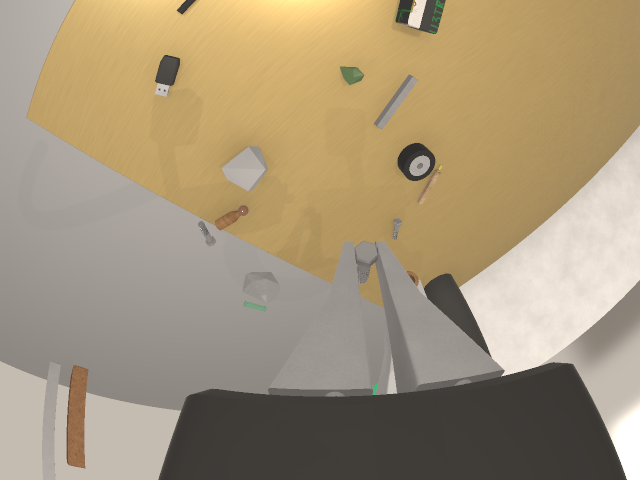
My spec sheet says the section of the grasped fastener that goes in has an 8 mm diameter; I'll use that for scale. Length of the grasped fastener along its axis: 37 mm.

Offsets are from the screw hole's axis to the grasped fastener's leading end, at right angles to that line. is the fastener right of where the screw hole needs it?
no

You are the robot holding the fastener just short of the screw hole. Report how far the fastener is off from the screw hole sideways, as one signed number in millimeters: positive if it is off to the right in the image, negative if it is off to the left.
-33.7 mm

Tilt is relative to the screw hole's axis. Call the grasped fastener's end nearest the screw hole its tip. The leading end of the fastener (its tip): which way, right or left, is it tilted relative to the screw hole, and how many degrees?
Right, 5°

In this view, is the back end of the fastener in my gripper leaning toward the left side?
Yes
